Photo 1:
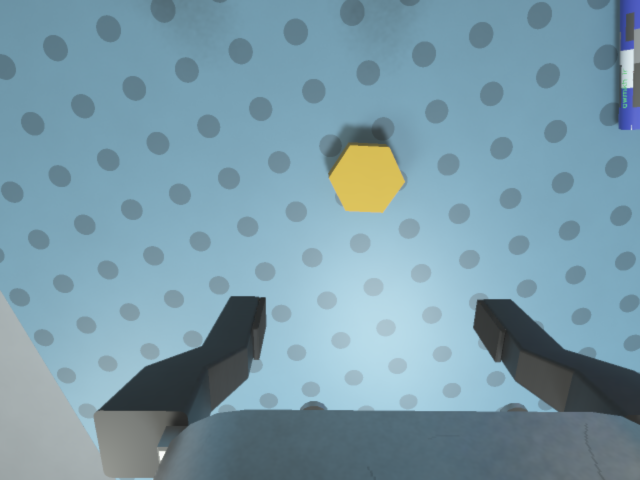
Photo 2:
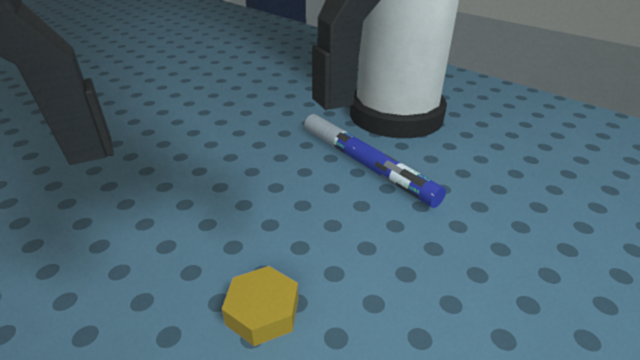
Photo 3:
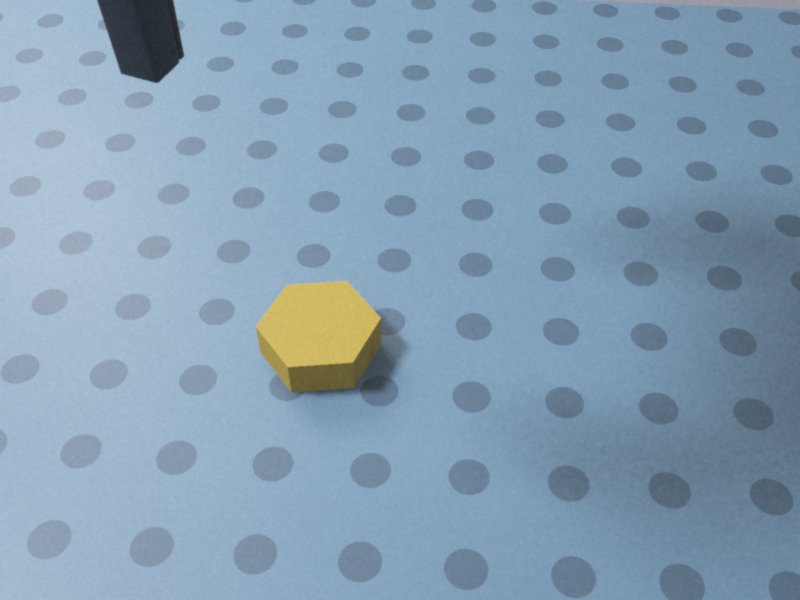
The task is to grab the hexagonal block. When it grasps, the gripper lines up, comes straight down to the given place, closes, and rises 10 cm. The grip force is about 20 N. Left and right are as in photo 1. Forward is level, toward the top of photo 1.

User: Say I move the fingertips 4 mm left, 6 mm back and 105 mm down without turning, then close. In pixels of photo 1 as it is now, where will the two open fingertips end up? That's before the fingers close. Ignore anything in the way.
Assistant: (279, 226) and (398, 228)

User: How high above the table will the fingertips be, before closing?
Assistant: 15 mm

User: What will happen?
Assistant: The fingers miss it, and close on air.

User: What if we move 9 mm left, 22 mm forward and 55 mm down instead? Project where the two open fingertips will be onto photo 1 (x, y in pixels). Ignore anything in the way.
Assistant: (255, 196) and (411, 198)

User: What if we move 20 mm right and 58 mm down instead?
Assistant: (326, 245) and (474, 247)

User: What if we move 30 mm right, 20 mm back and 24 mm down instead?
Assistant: (357, 327) and (528, 329)

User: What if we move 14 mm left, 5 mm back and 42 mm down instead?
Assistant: (242, 272) and (401, 274)

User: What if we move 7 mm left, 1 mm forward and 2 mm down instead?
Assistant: (245, 306) and (450, 308)

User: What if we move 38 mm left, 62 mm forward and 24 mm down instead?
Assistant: (141, 94) and (346, 98)

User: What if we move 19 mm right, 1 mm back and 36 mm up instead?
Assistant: (333, 389) and (611, 392)

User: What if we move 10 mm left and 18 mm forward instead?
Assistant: (228, 256) and (446, 259)
